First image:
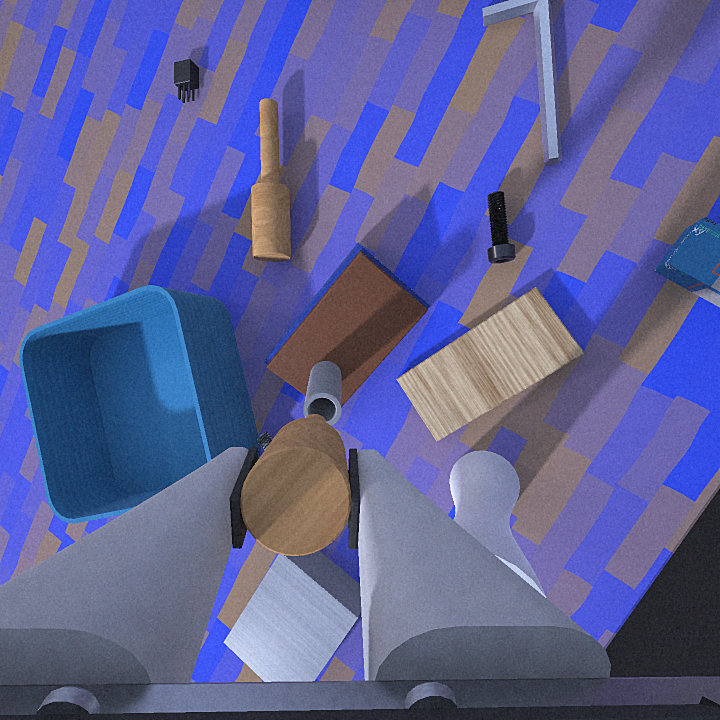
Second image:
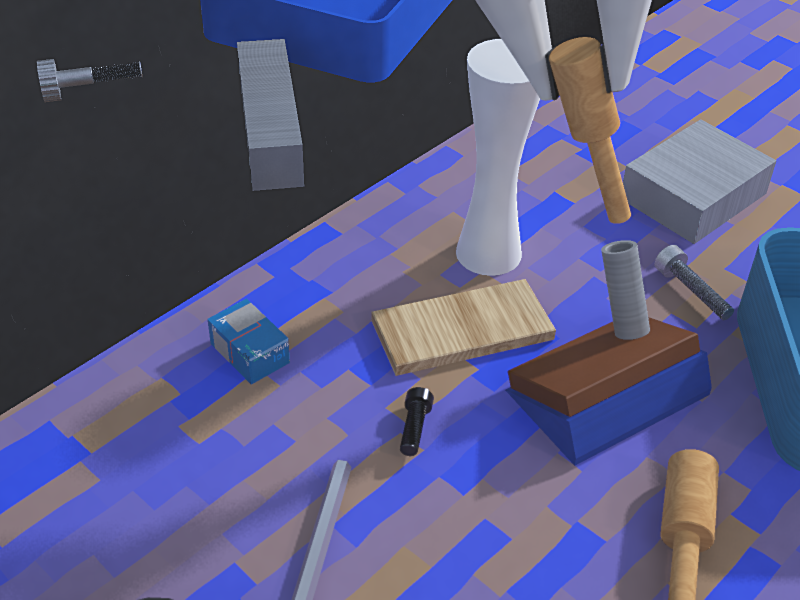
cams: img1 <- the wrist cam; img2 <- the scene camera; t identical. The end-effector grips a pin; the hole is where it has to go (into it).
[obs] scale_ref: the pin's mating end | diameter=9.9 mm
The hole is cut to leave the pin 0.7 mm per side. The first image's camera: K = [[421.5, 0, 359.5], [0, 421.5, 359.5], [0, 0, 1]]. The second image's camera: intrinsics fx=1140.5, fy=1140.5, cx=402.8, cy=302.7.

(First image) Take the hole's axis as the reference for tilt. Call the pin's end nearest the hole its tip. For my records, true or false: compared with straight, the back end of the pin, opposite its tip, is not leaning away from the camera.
True

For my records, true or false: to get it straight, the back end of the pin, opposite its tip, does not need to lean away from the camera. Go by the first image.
False

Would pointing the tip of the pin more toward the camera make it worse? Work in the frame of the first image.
No

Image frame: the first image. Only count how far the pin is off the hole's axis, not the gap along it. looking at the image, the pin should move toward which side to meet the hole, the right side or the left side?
the right side

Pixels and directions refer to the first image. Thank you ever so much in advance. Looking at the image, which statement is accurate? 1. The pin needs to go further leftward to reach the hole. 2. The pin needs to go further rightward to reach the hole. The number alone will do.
2

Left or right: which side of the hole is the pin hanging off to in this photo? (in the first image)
left
